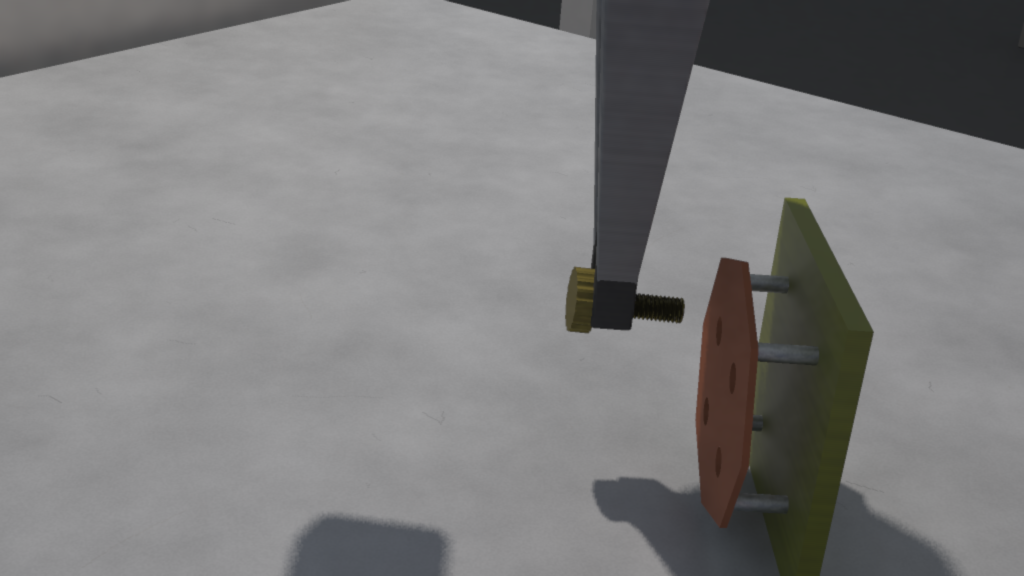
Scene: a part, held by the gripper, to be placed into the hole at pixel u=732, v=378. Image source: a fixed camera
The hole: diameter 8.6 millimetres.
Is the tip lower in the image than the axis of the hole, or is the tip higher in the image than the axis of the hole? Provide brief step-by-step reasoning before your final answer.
Tip at [681, 310], hole at [732, 378]
Gap along the axis ≈ 9.9 mm
Pushed straight in, it lands at [714, 313]
Its miss has a component of 63.7 px toward the top of the picture
Scale that way ≈ 3.53 px/mm
Offset = 63.7 / 3.53 = 18.0 mm
Answer: higher
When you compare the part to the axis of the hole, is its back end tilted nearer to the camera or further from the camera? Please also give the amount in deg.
nearer, 5°
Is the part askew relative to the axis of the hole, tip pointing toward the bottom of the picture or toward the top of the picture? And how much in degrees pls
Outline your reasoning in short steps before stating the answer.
Tip at [681, 310]
30 mm back along its center line: [582, 300]
If it were straight, that would be at [580, 303]
The difference has a component of 3.6 px toward the top of the picture
At about 3.39 px/mm, that's 3.6 / 3.39 = 1.1 mm
Its back end leans asin(1.1 / 30) = 2° that way, so its tip points toward the bottom of the picture
Answer: down, 2°
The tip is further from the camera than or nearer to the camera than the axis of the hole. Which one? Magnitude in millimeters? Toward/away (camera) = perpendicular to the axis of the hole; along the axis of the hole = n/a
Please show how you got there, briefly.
Tip at [681, 310], hole at [732, 378]
Gap along the axis ≈ 9.9 mm
Pushed straight in, it lands at [714, 313]
Its miss has a component of 21.8 px further from the camera
Scale that way ≈ 0.67 px/mm
Offset = 21.8 / 0.67 = 32.5 mm
Answer: further, 32.5 mm
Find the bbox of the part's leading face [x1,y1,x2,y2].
[678, 297, 685, 323]
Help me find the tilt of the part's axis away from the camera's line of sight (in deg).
76°
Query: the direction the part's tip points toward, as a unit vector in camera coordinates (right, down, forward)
[0.99, 0.11, 0.11]
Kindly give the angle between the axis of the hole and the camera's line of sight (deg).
79°
